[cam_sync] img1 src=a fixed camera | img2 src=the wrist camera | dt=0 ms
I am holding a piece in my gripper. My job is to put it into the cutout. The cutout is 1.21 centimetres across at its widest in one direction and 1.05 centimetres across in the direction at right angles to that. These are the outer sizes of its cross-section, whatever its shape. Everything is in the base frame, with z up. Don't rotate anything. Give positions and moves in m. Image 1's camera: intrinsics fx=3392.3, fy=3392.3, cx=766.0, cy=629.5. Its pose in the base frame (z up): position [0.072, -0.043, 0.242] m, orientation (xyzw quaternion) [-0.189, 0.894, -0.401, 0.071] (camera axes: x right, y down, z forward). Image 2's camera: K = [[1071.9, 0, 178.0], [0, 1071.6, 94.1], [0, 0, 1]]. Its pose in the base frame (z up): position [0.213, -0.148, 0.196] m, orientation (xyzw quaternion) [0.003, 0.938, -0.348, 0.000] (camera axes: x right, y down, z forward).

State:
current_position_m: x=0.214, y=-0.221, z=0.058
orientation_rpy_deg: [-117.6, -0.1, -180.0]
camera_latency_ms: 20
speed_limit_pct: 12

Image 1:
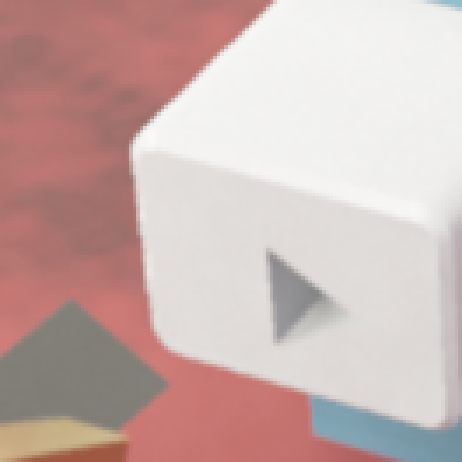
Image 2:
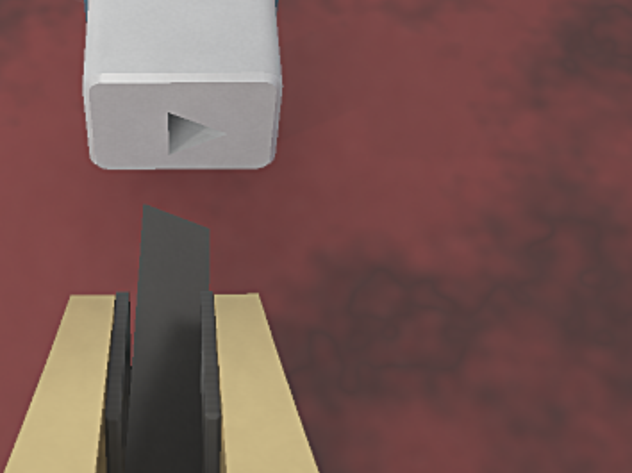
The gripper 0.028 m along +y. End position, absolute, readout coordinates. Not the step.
x=0.214, y=-0.193, z=0.058

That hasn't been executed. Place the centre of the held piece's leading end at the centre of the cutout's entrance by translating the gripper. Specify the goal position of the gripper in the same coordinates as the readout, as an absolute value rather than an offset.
x=0.210, y=-0.248, z=0.047
